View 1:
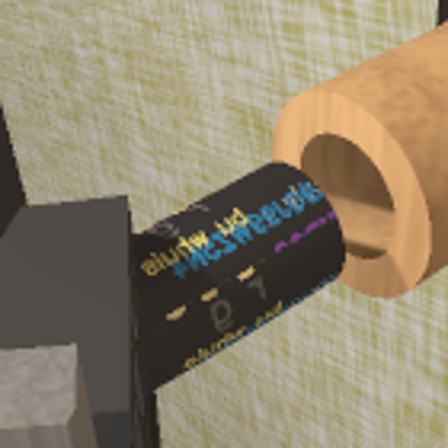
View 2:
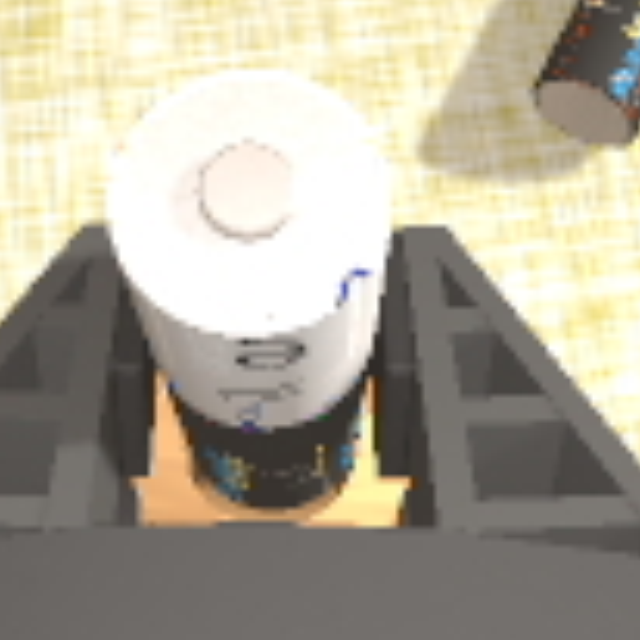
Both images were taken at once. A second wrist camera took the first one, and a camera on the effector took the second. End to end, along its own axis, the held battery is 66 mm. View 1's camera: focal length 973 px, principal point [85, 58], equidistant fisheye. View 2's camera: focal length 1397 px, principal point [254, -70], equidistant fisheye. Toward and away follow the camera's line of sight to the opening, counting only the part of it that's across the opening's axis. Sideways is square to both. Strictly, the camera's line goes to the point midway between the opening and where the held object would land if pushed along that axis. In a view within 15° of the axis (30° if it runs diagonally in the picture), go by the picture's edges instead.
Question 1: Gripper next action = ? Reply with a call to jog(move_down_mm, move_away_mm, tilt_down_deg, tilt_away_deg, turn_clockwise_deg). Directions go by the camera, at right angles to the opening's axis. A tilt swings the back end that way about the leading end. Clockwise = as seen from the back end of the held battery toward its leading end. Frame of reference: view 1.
jog(0.1, 0.2, -1, -1, 0)
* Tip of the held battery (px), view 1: [300, 221]
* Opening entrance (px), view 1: [346, 197]
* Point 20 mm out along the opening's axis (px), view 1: [235, 259]
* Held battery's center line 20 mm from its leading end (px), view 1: [181, 290]
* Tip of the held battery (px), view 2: [273, 427]
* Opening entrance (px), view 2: [270, 443]
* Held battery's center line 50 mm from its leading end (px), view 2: [256, 273]
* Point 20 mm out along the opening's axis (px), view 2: [272, 401]
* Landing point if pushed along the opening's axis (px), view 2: [272, 444]
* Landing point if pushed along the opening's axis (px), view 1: [346, 196]
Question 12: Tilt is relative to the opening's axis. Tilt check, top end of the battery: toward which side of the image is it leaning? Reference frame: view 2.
Left
